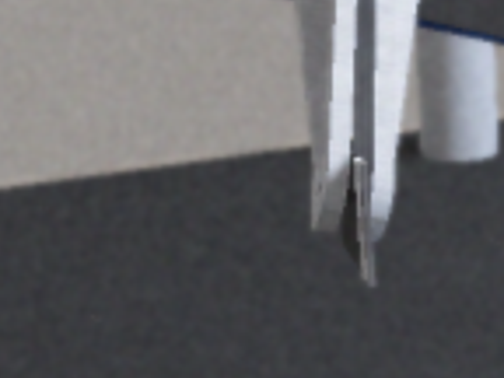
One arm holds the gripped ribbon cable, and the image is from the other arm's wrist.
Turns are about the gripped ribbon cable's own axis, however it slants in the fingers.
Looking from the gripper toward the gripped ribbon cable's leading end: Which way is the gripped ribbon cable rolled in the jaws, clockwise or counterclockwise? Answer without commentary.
Clockwise
